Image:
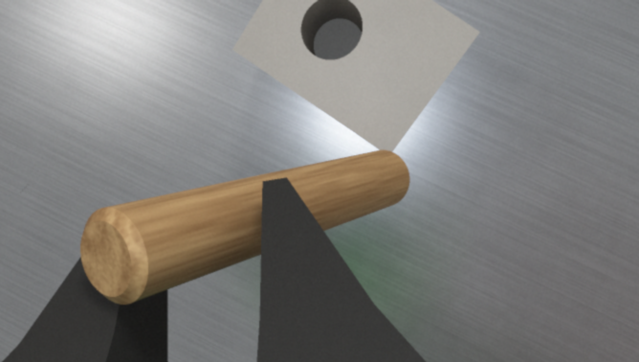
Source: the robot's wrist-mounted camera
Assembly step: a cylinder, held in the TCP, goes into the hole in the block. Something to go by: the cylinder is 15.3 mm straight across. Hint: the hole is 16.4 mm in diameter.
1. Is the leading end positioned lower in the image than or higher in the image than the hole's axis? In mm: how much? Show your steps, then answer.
Leading end at [385, 177], hole at [331, 28]
Gap along the axis ≈ 2.8 mm
Pushed straight in, it lands at [385, 176]
Its miss has a component of 148.5 px toward the bottom of the picture
Scale that way ≈ 3.78 px/mm
Offset = 148.5 / 3.78 = 39.3 mm
Final answer: lower, 39.3 mm

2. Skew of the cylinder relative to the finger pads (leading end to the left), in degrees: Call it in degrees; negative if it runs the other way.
-27

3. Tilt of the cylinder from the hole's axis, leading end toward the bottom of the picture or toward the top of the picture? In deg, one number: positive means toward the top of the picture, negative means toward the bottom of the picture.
3
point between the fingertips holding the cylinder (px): [211, 208]
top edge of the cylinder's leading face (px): [386, 155]
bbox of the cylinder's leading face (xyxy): [365, 155, 406, 199]
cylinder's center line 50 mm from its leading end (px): [279, 208]
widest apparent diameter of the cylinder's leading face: 44 px
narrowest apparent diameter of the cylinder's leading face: 40 px
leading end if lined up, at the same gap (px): [330, 26]
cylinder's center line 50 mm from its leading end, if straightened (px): [393, 204]
